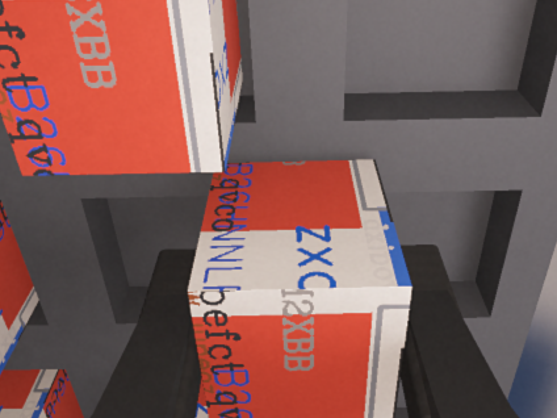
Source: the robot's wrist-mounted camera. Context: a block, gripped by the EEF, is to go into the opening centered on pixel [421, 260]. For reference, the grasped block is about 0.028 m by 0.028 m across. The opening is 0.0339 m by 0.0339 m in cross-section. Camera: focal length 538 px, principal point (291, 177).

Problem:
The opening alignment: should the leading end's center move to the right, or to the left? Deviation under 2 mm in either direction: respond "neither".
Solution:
right

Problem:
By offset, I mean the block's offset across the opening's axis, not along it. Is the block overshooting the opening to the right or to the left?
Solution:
left

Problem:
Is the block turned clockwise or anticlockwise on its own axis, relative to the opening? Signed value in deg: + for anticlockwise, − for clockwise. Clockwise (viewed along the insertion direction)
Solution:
0

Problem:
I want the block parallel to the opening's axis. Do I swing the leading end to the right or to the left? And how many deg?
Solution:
right, 1 degree

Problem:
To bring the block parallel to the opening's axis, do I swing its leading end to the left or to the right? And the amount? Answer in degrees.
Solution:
right, 1 degree

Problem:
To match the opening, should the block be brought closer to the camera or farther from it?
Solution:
Farther

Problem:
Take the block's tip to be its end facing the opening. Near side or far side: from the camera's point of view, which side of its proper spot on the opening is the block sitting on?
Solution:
Near side

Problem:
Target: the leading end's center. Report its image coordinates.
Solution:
(296, 225)

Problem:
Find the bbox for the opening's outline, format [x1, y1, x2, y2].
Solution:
[336, 190, 522, 320]

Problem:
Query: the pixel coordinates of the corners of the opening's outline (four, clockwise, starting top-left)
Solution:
(341, 193), (522, 190), (490, 317), (336, 320)

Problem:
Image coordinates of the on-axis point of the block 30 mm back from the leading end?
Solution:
(300, 352)

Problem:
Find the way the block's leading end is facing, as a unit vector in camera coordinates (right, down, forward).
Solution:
[-0.01, -0.52, 0.85]

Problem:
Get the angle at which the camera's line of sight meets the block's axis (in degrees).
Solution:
37 degrees

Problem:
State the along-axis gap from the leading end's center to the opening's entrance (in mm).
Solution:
2 mm

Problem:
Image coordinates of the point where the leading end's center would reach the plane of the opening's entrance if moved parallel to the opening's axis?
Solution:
(296, 218)

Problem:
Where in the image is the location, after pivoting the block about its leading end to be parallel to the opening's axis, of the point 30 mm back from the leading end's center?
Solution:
(298, 355)
